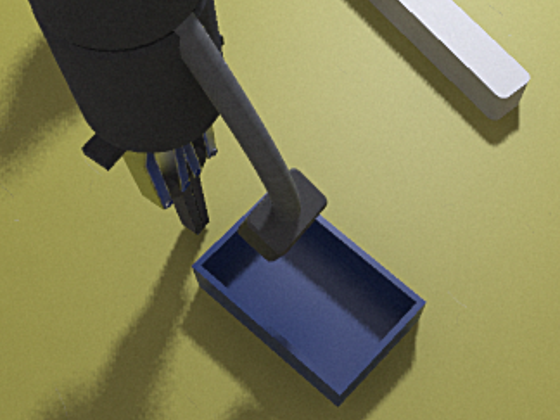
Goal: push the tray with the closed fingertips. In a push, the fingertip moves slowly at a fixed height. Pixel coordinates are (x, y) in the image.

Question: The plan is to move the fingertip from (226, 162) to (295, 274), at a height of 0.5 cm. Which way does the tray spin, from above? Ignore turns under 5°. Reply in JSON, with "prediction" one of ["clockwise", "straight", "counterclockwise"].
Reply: {"prediction": "straight"}
